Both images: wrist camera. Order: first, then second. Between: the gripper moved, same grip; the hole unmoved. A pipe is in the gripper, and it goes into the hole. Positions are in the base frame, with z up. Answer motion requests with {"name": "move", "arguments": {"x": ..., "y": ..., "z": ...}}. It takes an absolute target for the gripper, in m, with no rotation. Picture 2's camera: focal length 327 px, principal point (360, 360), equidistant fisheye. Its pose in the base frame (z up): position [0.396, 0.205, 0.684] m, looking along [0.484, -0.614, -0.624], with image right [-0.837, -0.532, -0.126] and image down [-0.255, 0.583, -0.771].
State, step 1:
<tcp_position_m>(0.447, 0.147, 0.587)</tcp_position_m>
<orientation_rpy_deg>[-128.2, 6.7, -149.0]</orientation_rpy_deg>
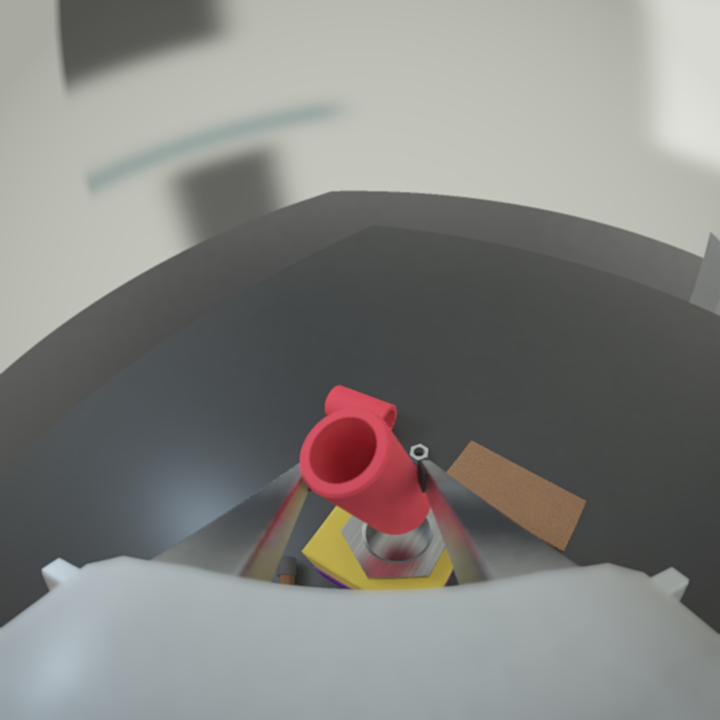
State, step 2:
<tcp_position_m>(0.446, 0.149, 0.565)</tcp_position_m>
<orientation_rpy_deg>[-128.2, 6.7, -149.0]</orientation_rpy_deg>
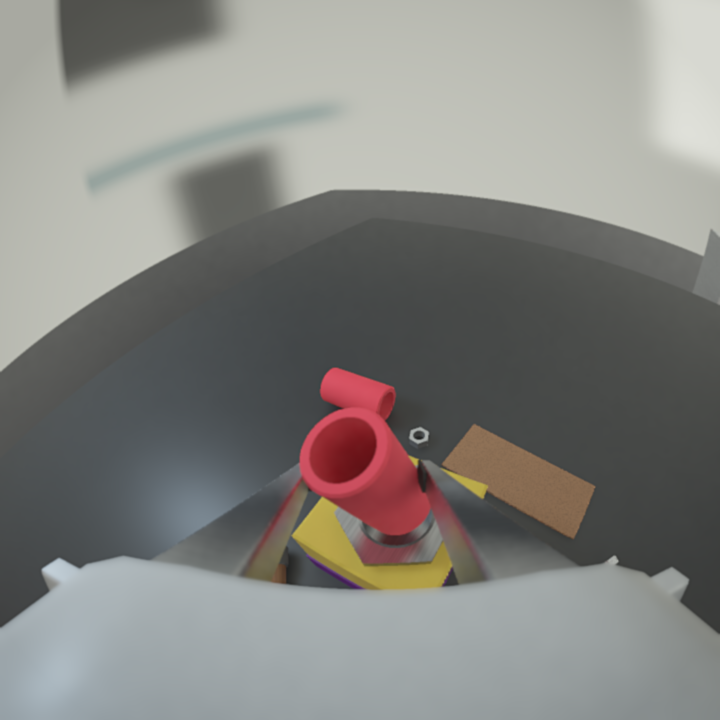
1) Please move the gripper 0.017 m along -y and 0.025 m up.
{"name": "move", "arguments": {"x": 0.446, "y": 0.132, "z": 0.590}}
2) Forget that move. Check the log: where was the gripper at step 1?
(0.447, 0.147, 0.587)
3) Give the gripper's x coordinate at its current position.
0.446
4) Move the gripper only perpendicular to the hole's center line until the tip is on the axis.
{"name": "move", "arguments": {"x": 0.447, "y": 0.149, "z": 0.565}}
